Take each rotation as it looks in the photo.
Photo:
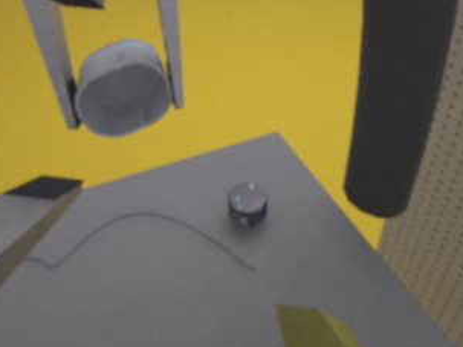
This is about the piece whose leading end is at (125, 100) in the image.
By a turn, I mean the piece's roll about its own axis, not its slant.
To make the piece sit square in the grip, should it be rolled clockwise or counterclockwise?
clockwise
